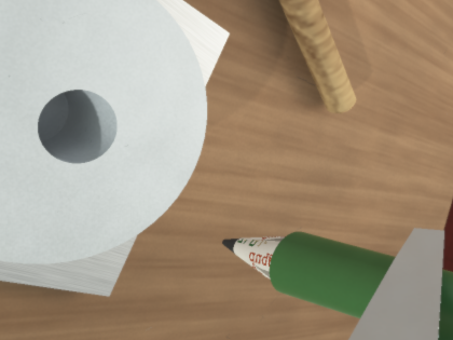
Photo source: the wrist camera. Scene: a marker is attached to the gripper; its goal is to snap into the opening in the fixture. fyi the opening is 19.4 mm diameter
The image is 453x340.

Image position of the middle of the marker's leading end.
[224, 242]

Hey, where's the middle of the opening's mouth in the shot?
[79, 127]

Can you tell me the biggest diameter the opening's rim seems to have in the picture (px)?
80 px

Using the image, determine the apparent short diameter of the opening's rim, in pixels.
73 px

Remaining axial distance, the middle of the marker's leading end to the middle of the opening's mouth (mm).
57.2 mm

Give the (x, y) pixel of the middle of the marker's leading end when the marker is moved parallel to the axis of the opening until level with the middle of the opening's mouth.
[79, 179]

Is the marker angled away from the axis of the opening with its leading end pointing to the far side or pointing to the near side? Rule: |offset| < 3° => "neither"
neither

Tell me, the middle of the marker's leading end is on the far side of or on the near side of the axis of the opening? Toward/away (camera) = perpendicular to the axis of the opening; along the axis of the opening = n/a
Far side

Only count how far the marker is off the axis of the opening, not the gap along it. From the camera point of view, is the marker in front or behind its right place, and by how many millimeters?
Behind, 6.3 mm

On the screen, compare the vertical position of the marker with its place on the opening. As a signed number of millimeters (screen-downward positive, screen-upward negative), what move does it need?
-12.5 mm

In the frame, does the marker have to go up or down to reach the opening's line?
It has to go up in the frame.

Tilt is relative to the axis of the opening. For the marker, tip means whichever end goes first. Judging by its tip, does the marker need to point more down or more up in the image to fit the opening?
up

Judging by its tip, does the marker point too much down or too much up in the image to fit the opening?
down

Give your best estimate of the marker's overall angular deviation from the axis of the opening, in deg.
5.1°
